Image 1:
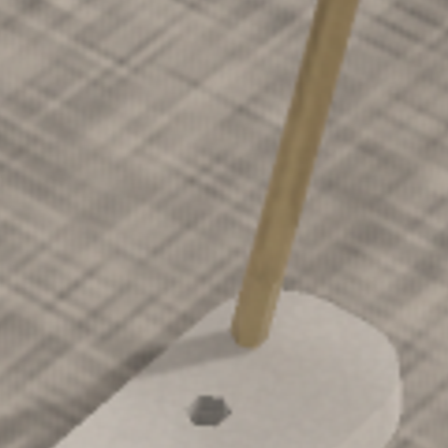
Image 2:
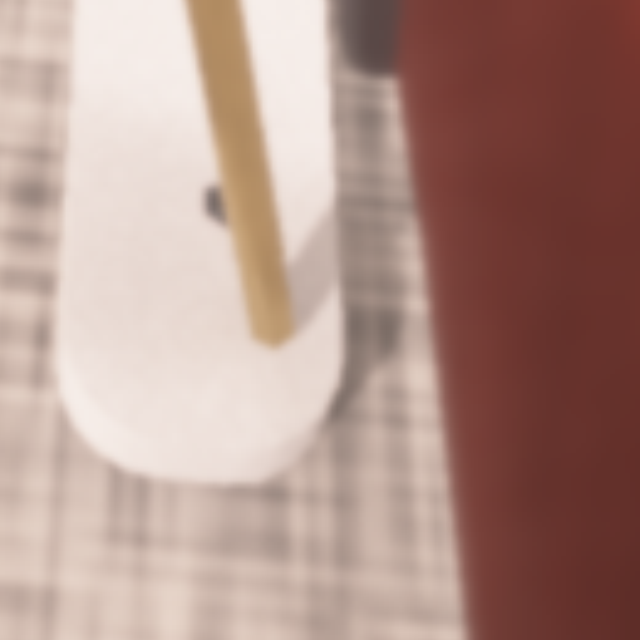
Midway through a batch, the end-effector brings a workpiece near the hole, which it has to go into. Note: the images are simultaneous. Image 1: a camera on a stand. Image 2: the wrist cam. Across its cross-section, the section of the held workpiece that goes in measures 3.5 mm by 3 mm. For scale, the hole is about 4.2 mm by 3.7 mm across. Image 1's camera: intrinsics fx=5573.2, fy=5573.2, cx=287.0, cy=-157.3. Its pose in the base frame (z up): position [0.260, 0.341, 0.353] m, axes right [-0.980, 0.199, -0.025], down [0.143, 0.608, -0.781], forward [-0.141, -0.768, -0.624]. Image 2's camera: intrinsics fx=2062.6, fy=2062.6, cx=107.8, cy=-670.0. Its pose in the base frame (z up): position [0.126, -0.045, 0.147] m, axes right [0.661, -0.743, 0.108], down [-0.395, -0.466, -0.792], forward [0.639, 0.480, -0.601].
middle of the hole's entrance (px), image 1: [207, 411]
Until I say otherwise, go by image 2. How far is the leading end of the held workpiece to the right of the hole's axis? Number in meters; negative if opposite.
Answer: 0.0054
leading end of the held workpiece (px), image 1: [248, 335]
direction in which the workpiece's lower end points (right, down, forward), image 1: [-0.17, 0.66, 0.73]
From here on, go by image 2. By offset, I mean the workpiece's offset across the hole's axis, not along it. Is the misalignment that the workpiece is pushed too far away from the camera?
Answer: No
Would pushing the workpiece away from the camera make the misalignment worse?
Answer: No
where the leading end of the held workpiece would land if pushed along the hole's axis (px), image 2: [272, 330]
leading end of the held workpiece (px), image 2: [273, 327]
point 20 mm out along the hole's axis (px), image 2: [271, 46]
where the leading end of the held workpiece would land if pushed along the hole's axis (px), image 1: [248, 339]
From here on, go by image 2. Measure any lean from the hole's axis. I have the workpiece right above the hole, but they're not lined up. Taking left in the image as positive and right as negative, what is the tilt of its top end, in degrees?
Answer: 14°
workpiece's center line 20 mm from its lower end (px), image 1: [285, 199]
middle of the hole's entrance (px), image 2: [229, 203]
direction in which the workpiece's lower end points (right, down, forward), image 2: [0.14, 0.80, 0.59]
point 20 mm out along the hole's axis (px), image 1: [200, 244]
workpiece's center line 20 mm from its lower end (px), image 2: [244, 168]
